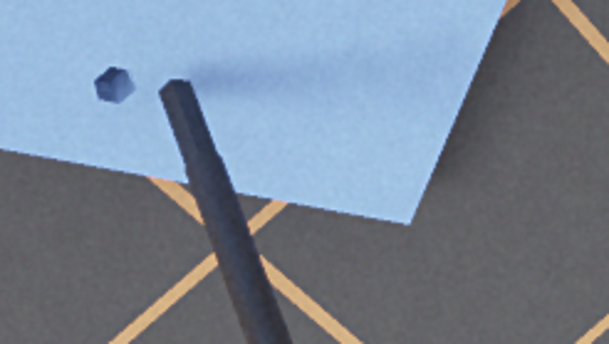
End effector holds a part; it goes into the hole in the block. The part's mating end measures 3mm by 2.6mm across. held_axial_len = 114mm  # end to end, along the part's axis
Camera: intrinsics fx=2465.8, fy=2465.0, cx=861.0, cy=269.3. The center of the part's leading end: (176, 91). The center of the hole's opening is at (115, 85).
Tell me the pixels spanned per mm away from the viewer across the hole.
11.1

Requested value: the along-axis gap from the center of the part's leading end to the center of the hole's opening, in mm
2 mm

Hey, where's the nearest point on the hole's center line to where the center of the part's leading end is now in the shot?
(120, 95)

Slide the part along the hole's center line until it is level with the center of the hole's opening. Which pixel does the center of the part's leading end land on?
(170, 82)

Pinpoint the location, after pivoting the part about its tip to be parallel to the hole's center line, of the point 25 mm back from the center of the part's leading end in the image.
(269, 253)

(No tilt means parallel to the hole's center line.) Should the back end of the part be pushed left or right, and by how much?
Right, 6°

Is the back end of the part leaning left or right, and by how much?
Left, 6°

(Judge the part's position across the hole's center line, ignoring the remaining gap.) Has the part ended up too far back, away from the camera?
Yes

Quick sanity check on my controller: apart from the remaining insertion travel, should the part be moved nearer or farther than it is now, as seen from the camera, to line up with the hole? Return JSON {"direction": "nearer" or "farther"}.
{"direction": "nearer"}

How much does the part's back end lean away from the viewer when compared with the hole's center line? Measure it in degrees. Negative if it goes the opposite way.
+5

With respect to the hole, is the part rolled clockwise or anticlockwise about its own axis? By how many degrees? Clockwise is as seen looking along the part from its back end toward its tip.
anticlockwise, 10°

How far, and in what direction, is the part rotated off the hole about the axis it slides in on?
10 degrees counterclockwise
